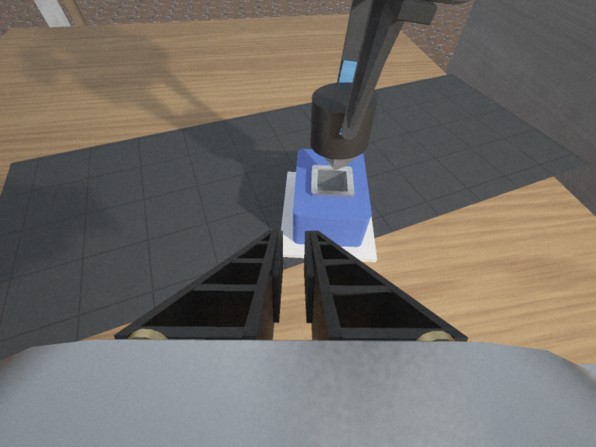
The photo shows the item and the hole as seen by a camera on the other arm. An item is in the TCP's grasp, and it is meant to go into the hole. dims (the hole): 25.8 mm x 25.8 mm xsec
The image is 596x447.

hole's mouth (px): (332, 179)
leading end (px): (336, 165)
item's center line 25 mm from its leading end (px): (339, 139)
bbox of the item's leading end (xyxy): [327, 159, 345, 170]
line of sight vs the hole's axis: 47°
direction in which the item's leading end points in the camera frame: [0.00, 0.64, 0.77]
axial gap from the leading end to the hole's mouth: 12.3 mm
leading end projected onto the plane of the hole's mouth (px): (334, 175)
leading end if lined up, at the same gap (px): (334, 168)
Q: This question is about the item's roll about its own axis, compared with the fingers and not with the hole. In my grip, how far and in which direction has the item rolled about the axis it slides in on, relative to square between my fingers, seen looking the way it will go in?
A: 27° counterclockwise
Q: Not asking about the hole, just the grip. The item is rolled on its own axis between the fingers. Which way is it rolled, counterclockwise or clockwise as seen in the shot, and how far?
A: Counterclockwise, 27°
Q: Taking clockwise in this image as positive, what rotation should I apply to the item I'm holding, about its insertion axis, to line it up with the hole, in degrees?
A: +31°
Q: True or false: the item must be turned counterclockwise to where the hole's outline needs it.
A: False
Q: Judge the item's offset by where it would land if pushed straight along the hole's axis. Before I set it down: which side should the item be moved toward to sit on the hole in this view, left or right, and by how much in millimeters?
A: Left, 1.5 millimeters
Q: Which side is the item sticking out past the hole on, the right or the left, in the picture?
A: right
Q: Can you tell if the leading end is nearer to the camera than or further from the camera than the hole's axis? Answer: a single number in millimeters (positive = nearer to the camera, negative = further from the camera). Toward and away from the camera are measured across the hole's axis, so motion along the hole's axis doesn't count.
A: -5.1
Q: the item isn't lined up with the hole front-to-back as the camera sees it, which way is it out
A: back, away from the camera
